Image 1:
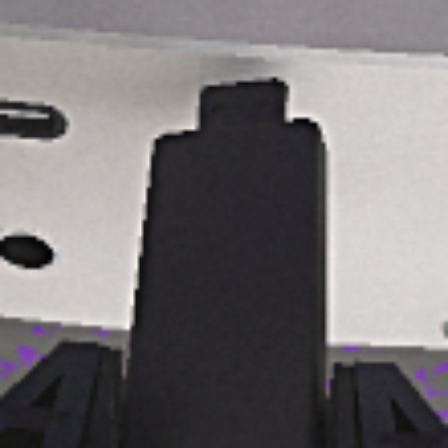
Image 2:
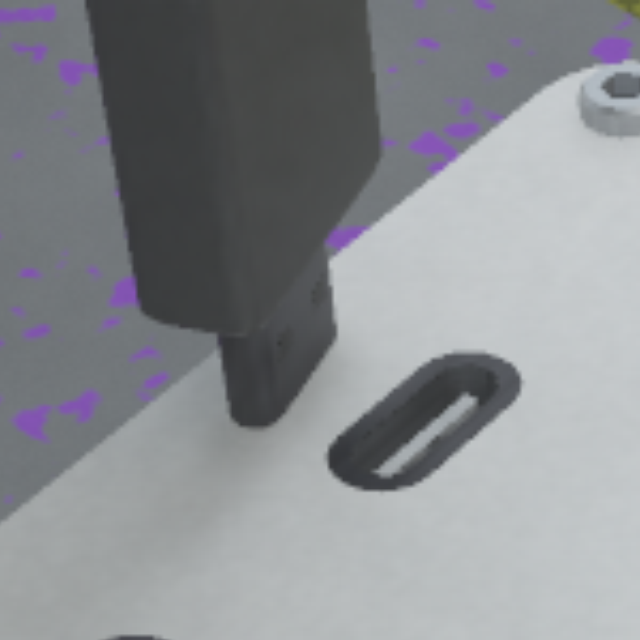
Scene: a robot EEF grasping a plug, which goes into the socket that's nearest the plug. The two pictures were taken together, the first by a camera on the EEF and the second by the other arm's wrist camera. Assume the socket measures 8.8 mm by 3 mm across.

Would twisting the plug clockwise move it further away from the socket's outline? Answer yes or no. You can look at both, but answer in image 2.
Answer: No
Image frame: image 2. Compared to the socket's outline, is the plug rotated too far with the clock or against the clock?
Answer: against
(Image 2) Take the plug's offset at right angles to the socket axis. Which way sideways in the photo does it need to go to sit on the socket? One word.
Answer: right
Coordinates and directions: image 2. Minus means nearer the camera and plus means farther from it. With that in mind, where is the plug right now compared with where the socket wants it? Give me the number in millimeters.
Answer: +4.0 mm
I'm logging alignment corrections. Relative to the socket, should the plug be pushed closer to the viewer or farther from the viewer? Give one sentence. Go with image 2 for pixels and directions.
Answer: It should be pushed closer to the viewer.
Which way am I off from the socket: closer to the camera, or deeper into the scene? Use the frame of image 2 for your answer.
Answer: Deeper into the scene.
